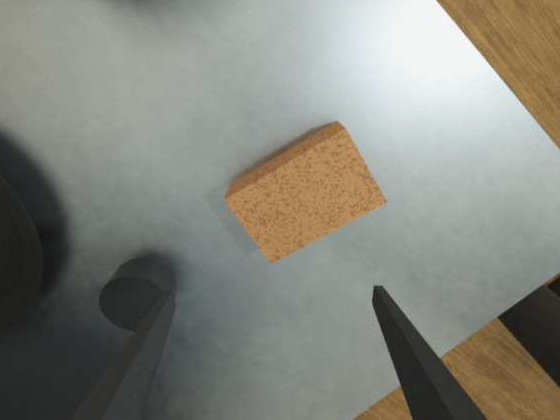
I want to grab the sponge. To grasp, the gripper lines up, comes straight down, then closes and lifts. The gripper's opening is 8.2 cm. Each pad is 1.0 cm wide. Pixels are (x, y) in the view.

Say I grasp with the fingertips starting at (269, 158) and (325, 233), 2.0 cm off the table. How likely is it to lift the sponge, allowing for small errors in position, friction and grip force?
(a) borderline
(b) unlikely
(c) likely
c
